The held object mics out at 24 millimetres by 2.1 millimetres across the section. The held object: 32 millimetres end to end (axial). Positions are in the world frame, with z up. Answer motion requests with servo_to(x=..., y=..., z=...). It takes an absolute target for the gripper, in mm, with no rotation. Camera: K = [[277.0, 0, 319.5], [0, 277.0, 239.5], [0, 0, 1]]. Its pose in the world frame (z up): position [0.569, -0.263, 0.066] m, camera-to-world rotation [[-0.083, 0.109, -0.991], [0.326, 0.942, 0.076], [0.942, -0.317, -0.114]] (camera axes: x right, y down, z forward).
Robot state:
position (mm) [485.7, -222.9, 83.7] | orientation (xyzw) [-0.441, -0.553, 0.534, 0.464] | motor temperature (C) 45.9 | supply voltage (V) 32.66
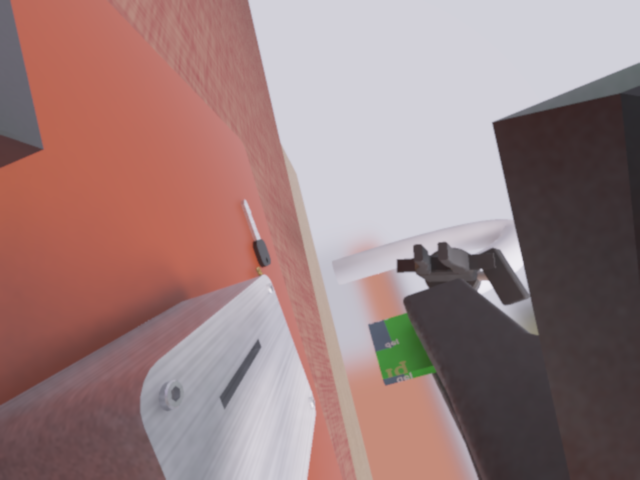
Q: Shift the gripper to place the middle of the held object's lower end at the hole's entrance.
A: servo_to(x=502.4, y=-236.6, z=54.1)
